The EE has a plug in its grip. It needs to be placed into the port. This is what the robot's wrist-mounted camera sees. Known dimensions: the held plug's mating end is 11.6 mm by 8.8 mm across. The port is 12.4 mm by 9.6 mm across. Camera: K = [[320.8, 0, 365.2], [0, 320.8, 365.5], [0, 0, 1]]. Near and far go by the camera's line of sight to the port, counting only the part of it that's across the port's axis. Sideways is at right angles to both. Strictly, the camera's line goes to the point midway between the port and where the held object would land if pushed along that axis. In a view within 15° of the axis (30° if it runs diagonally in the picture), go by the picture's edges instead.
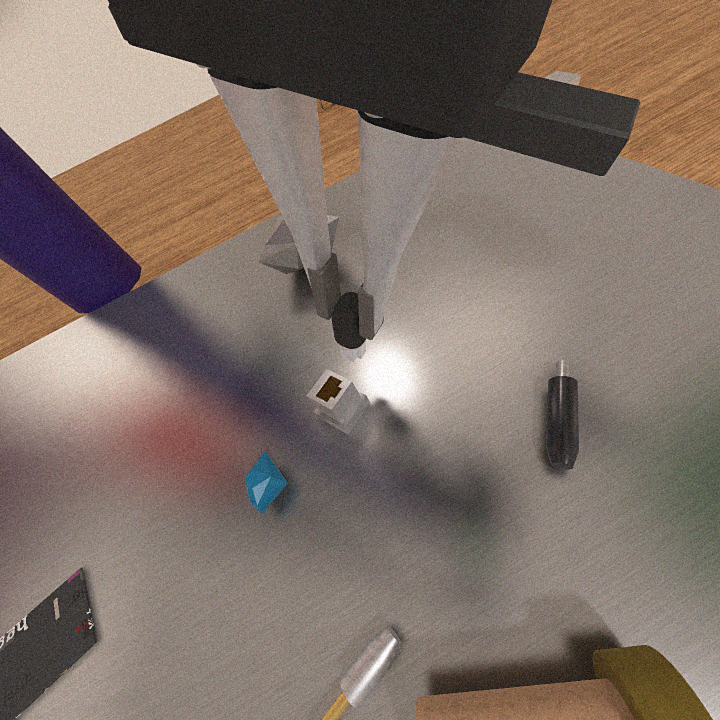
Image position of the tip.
(353, 350)

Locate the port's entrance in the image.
(328, 388)

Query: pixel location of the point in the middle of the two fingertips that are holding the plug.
(350, 318)

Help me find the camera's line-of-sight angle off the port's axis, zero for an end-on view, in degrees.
36°

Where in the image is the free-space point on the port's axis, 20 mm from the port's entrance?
(312, 365)

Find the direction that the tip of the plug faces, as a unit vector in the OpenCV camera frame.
[0.00, 0.47, 0.88]

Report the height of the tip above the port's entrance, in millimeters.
3 mm

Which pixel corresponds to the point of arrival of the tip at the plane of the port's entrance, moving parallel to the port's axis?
(355, 354)

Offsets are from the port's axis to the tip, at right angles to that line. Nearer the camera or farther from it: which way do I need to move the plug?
Nearer the camera.

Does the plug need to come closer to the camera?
Yes.

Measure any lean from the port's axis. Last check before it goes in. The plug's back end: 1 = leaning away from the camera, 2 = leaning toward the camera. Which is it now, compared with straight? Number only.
2

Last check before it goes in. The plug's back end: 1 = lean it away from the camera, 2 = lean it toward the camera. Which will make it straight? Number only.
1

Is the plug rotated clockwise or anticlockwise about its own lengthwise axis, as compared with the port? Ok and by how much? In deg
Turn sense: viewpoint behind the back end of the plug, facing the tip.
Anticlockwise, 4°

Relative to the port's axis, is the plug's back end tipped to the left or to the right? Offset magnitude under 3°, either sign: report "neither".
Right

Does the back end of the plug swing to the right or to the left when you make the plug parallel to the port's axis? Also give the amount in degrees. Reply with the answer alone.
Left, 10°
